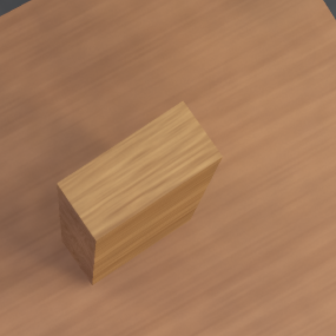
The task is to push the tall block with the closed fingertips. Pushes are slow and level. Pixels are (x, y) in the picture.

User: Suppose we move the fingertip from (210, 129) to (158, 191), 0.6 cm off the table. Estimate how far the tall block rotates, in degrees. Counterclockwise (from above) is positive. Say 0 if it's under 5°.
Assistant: 0
